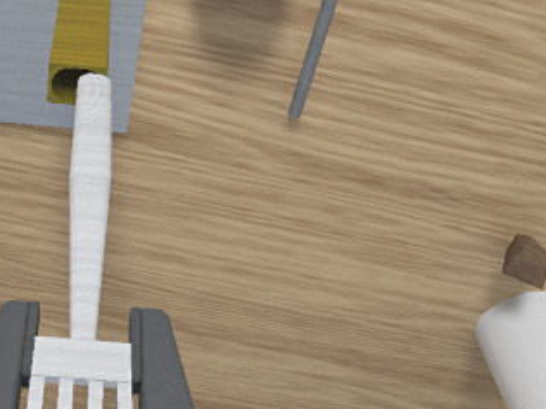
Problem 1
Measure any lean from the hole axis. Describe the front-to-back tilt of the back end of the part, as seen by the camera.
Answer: Leaning toward the camera
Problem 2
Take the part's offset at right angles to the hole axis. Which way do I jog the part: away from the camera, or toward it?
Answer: away
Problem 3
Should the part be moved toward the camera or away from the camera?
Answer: away from the camera
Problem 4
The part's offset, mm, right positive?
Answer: 5.9 mm
